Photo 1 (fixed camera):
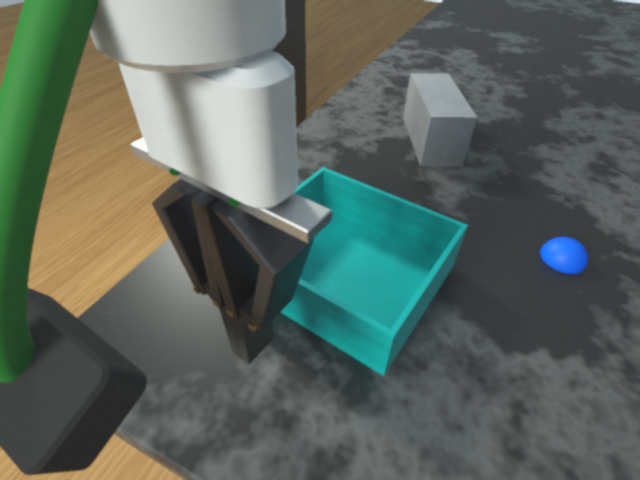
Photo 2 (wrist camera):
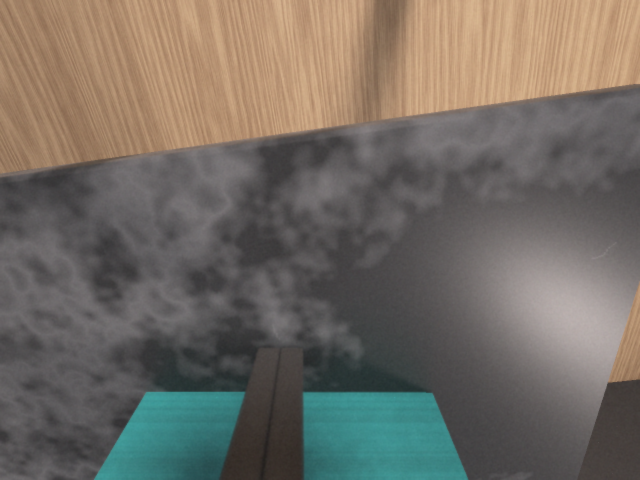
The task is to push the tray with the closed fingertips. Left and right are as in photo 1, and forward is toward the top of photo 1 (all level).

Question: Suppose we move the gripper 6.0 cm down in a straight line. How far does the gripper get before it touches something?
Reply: About 3.6 cm
